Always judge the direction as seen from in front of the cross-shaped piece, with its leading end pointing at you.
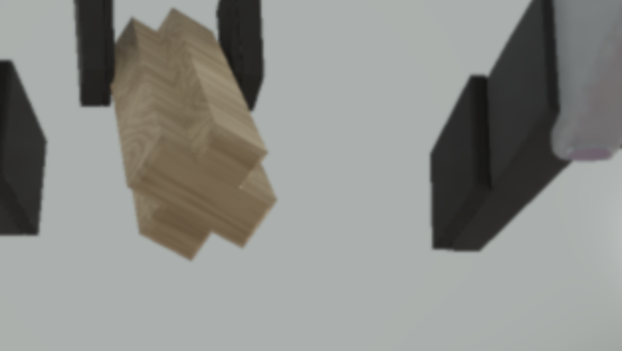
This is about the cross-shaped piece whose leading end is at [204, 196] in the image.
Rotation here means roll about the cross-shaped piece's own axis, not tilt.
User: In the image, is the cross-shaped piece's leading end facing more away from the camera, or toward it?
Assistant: toward
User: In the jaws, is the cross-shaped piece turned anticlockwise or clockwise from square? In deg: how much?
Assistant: clockwise, 29.0 degrees
